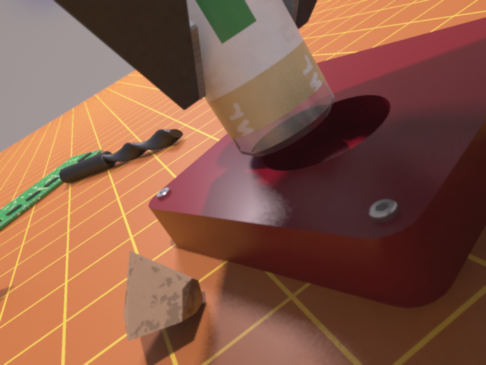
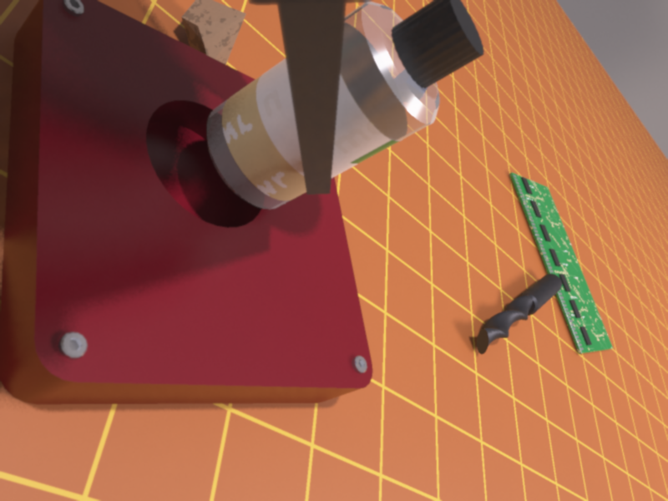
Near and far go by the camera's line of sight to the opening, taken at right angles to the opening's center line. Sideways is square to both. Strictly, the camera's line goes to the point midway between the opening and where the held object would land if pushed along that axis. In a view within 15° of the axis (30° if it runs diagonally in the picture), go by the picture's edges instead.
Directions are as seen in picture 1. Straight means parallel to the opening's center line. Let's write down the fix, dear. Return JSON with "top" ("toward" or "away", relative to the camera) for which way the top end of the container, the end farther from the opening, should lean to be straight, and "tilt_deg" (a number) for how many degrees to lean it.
{"top": "toward", "tilt_deg": 5}
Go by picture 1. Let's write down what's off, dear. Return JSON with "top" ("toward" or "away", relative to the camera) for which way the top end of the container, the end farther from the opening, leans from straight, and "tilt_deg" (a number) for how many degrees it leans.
{"top": "away", "tilt_deg": 5}
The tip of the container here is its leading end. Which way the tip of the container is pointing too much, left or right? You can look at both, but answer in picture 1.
It points too much to the right.
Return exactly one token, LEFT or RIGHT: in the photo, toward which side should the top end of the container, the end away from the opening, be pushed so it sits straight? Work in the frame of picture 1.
RIGHT
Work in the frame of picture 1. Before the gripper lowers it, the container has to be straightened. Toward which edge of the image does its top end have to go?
Right
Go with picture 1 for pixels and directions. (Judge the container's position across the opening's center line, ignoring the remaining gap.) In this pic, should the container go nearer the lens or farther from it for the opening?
Nearer
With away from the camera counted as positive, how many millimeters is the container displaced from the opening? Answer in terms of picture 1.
4.4 mm
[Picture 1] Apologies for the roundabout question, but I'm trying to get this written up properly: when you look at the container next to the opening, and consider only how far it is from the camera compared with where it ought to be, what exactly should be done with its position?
Move it closer to the camera
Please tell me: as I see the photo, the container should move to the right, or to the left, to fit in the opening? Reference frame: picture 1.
To the right
